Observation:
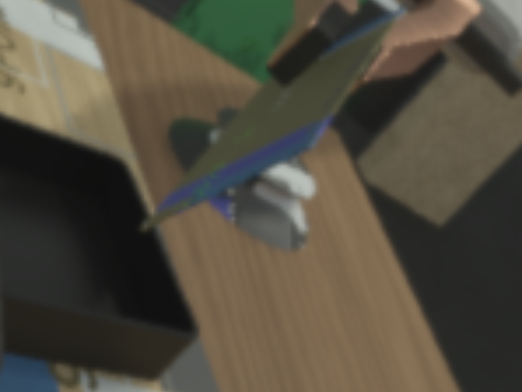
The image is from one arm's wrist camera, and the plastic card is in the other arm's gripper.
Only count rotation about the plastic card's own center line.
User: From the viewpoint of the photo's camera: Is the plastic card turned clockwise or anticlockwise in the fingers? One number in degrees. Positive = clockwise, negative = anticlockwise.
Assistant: 12

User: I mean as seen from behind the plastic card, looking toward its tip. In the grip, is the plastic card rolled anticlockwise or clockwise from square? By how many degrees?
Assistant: Anticlockwise, 12 deg

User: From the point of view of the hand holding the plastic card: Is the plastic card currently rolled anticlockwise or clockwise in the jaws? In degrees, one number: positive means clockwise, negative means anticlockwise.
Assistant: -12

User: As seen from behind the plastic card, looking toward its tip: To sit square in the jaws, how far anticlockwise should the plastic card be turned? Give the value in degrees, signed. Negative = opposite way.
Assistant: -12
